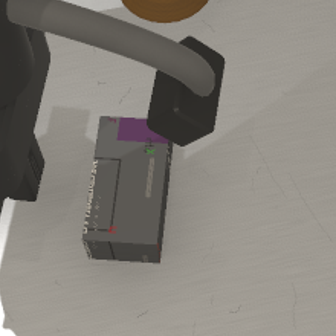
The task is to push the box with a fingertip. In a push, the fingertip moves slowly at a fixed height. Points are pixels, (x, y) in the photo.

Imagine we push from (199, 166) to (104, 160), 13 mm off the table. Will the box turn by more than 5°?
Yes.
